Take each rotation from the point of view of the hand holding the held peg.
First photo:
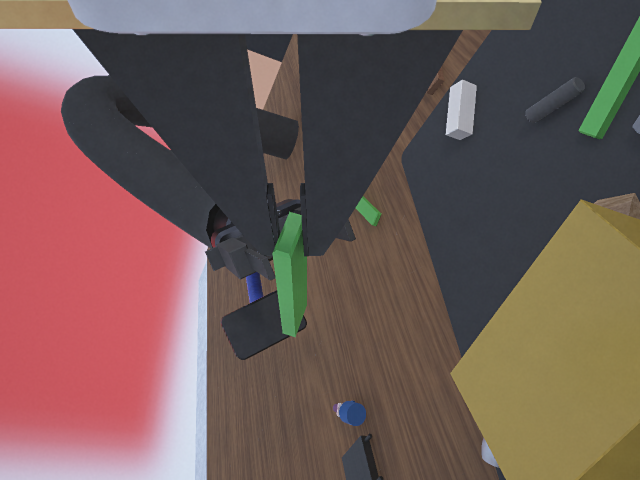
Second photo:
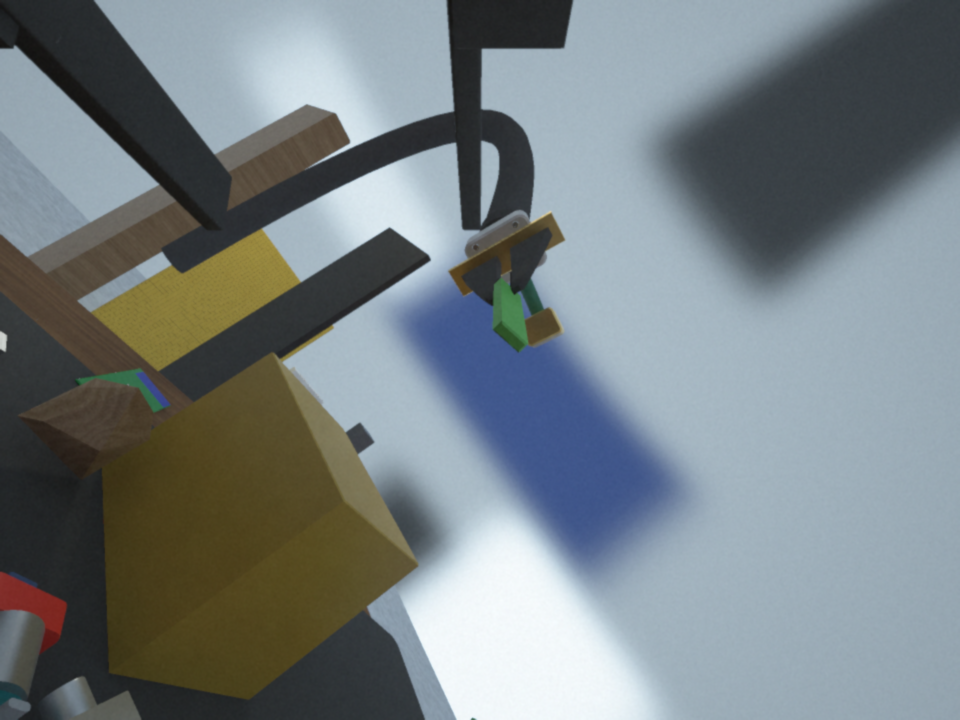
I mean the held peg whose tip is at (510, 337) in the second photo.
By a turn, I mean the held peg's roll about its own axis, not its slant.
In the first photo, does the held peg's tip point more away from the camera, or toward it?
Away

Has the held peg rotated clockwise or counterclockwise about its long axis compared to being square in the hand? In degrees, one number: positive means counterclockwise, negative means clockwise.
-18
